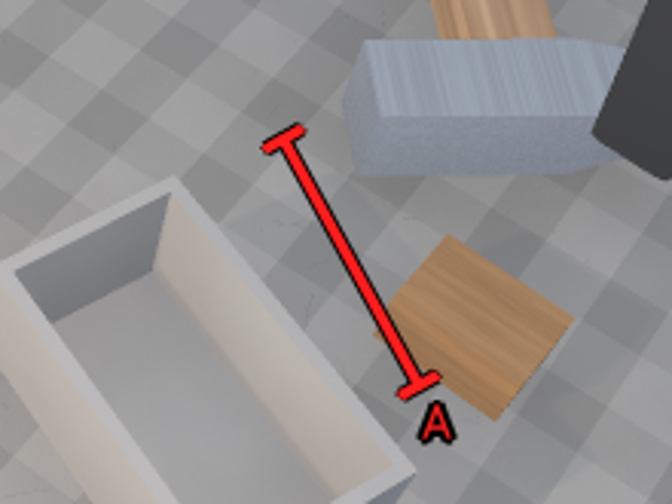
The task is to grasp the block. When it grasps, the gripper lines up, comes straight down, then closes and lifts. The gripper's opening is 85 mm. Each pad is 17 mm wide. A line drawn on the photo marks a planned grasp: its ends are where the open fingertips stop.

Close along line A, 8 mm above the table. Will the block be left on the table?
Yes
